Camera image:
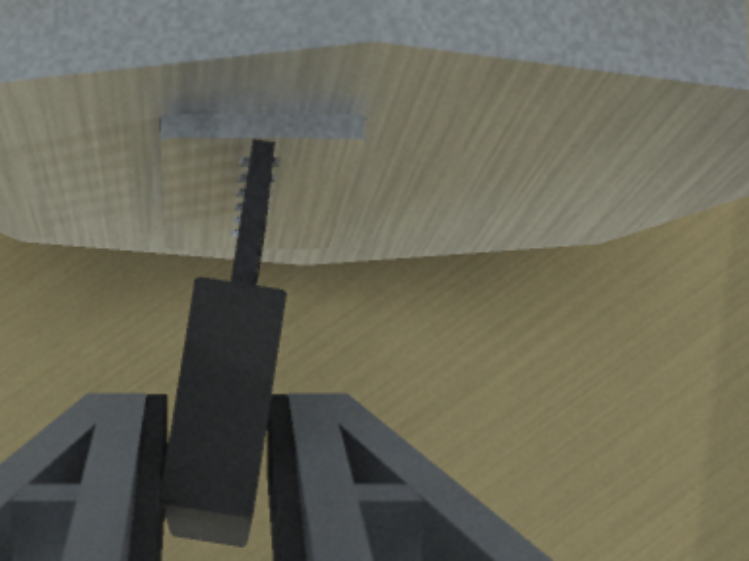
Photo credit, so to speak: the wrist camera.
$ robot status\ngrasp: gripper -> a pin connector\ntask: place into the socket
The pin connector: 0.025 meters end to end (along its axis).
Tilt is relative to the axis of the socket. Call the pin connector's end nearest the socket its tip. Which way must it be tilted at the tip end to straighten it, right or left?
left
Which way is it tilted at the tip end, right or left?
right
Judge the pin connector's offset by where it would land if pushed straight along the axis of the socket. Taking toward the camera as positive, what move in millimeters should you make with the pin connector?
-11.3 mm
